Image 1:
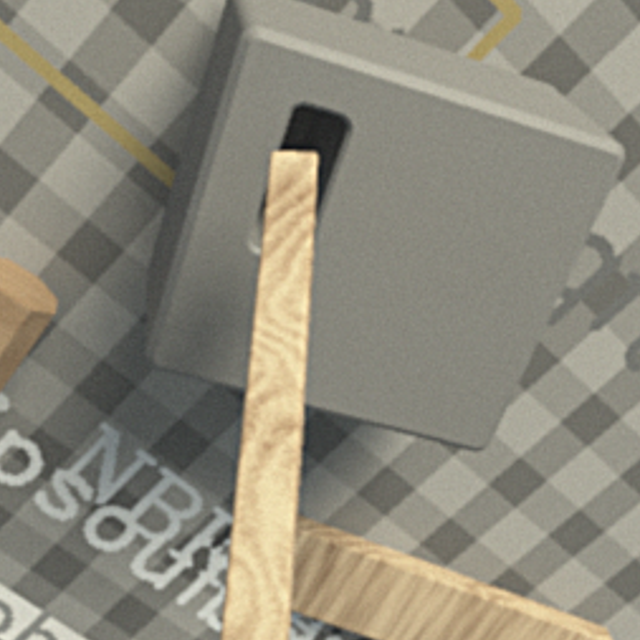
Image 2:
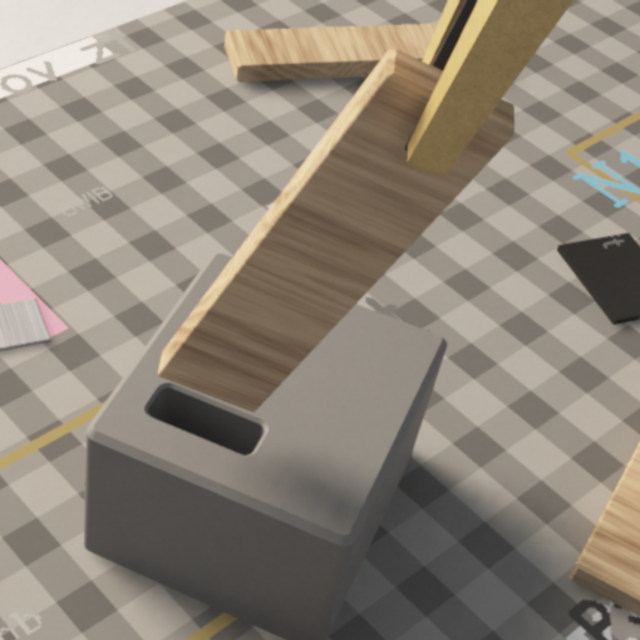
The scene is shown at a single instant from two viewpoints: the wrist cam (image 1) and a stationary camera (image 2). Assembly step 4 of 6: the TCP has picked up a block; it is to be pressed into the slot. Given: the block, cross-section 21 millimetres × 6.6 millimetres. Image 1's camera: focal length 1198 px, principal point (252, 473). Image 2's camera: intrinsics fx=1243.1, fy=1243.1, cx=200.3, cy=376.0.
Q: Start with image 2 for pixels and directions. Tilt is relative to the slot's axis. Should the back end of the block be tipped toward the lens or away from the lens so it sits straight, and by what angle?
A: Away from the lens, 9°
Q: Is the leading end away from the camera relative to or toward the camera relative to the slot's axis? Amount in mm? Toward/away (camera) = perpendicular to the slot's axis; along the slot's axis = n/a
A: 2.1 mm toward
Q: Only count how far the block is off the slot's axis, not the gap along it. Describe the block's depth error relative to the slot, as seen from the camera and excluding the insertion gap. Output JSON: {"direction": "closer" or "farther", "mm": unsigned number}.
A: {"direction": "closer", "mm": 2.1}
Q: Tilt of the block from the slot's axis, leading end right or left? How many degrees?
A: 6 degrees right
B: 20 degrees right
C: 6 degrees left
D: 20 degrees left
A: D
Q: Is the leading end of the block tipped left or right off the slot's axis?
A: left
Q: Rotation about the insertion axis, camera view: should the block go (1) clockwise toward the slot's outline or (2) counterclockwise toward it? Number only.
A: 1
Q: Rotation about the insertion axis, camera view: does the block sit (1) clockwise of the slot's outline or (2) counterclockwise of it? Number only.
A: 2
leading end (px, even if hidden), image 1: (292, 209)
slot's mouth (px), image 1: (298, 185)
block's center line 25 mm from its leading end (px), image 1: (283, 327)
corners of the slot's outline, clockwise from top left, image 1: (295, 103), (352, 121), (301, 261), (247, 246)
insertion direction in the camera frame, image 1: [-0.06, -0.51, 0.86]
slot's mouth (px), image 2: (206, 418)
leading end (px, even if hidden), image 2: (207, 383)
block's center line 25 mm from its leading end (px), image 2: (263, 317)
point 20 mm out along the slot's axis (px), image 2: (215, 351)
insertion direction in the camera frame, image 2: [-0.08, 0.67, 0.74]
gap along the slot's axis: 13.0 mm
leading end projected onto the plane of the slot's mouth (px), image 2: (202, 425)
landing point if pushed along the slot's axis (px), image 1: (285, 182)
